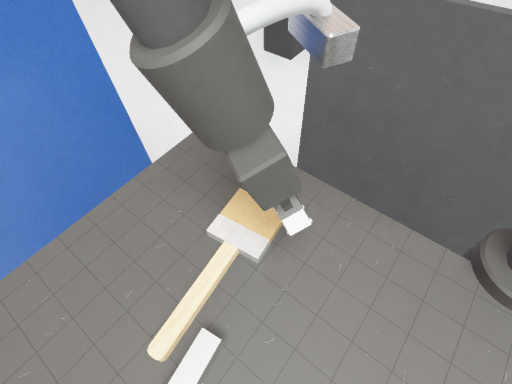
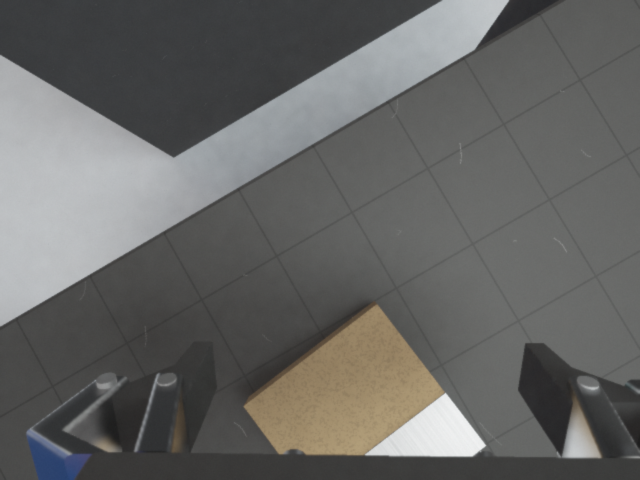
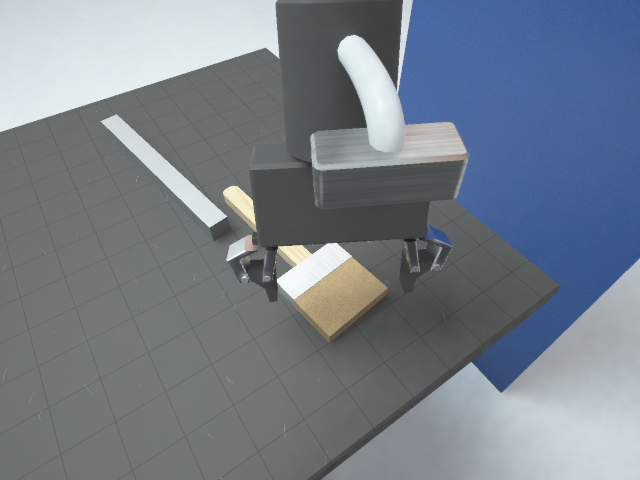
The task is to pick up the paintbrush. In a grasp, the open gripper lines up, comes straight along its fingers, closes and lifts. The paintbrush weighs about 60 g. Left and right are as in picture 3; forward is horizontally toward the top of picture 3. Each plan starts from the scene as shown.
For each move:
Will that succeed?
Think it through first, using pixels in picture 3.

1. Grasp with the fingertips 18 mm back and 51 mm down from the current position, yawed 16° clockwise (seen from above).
Open fingertips: [283, 332] and [395, 353]
Their height above the table: 10 mm
Way in: clear.
The fingers overlap it by 5 mm from their tips.
They only catch its edge, so the first finger pushes it aside.
Answer: No.

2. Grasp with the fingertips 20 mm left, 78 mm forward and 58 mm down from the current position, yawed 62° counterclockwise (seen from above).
Open fingertips: [293, 289] and [333, 219]
Their height above the table: 4 mm
Way in: a finger hits the paintbrush at [278, 283].
Answer: No.
